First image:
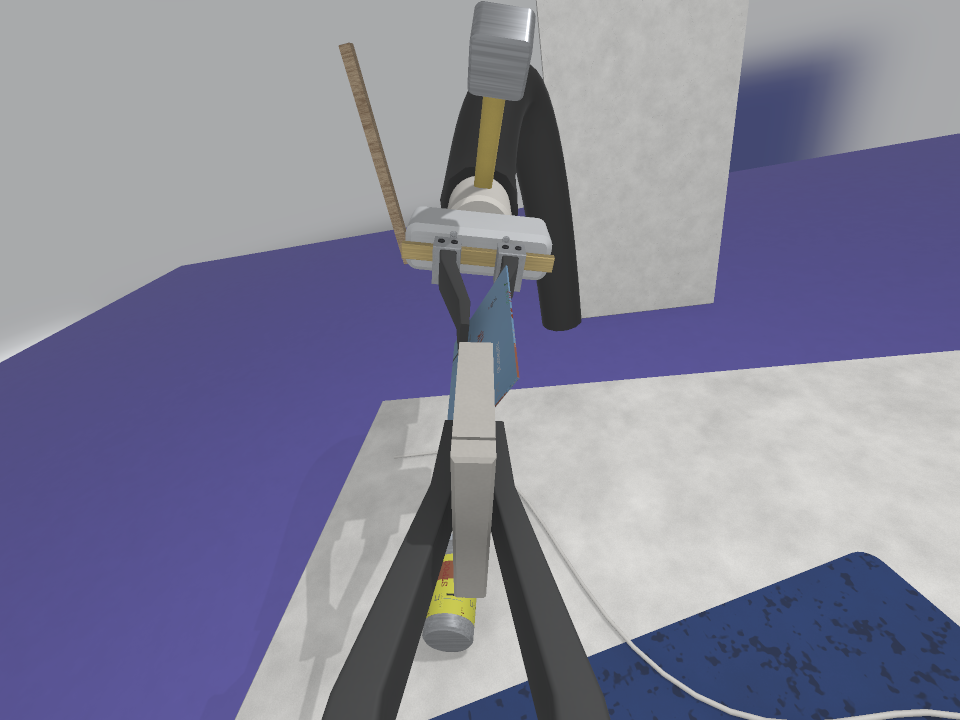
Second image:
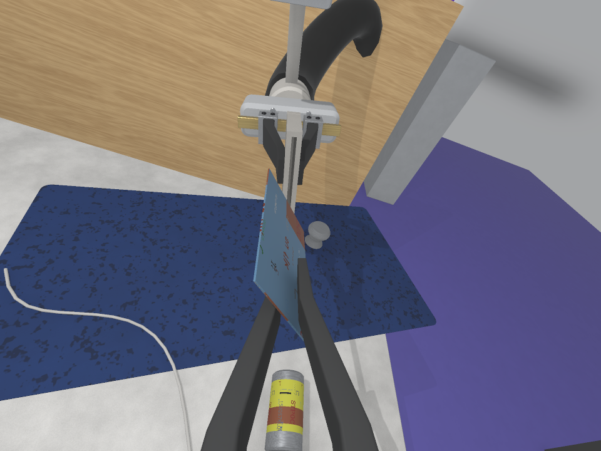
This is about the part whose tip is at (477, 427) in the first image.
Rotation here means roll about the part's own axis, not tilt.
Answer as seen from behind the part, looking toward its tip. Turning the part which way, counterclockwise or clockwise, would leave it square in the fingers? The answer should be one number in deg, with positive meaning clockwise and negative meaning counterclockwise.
+24
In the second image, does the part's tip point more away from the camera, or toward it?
away
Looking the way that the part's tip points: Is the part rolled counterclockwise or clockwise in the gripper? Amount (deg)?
counterclockwise, 24 deg
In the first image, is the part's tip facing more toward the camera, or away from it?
toward
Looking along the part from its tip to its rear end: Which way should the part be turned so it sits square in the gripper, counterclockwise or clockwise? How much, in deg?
counterclockwise, 24 deg
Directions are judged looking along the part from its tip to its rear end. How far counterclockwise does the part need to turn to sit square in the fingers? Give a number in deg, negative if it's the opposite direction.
+24
